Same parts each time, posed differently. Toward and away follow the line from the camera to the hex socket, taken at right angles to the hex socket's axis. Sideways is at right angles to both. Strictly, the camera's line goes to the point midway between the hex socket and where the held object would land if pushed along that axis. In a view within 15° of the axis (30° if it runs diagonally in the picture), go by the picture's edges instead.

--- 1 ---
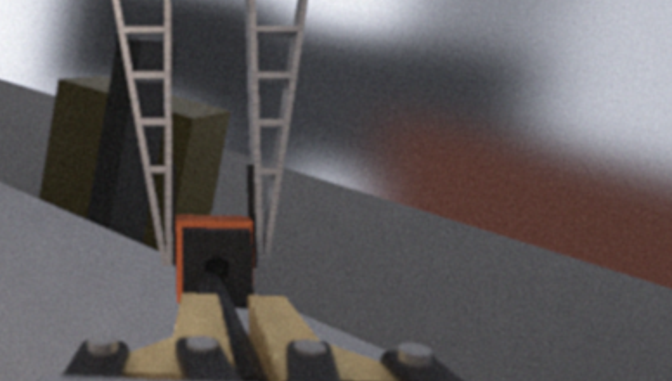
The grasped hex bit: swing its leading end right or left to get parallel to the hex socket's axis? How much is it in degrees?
Right, 2 deg

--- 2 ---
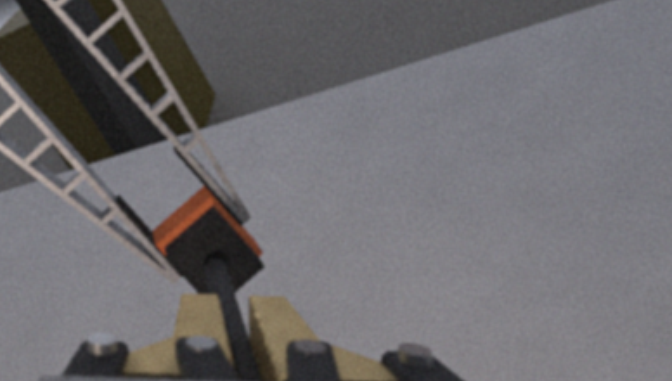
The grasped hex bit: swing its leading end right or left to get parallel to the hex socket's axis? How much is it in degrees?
Left, 3 deg

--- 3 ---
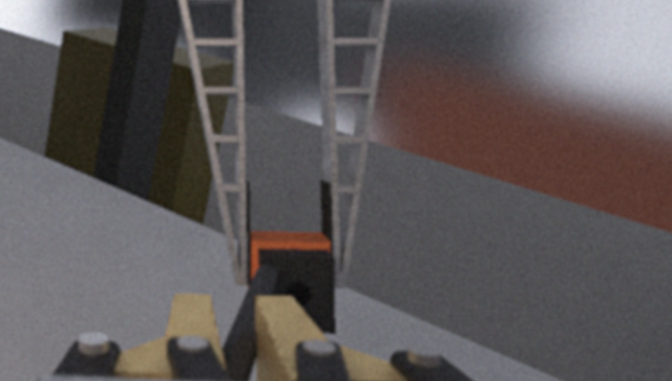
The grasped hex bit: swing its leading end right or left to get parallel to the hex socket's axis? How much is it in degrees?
Left, 12 deg

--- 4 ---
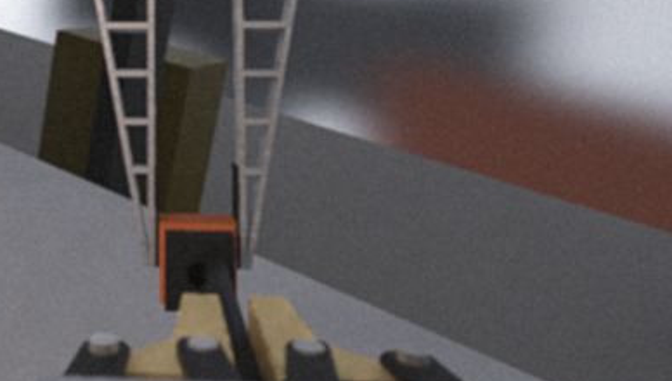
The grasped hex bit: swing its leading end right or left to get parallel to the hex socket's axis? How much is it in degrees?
0 deg

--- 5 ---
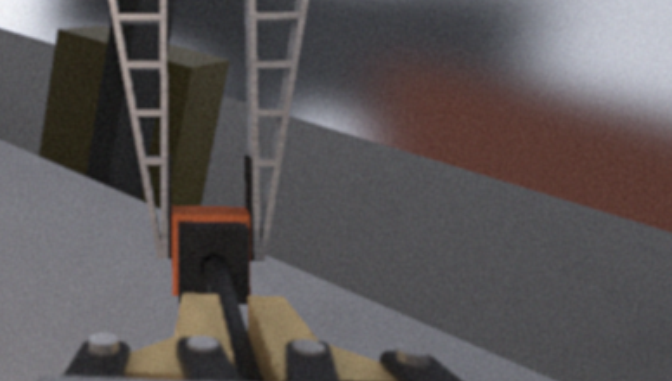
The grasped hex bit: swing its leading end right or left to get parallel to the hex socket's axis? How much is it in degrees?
0 deg

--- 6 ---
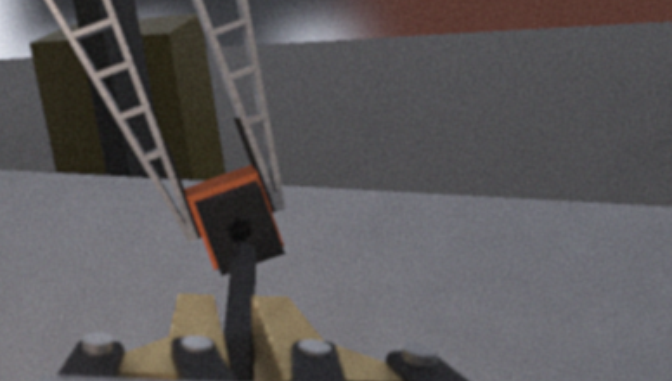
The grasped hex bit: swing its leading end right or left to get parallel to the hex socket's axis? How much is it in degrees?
Left, 11 deg

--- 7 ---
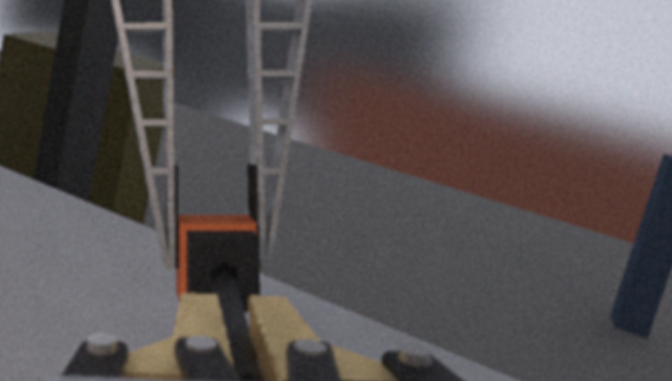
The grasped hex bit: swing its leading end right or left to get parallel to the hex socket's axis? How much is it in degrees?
Left, 4 deg

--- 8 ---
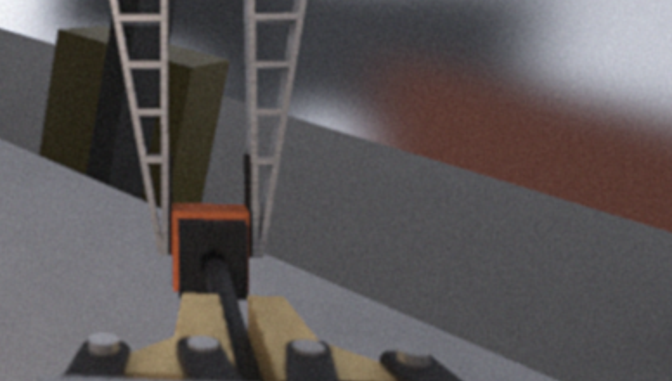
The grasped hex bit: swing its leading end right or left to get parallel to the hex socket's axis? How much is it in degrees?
0 deg
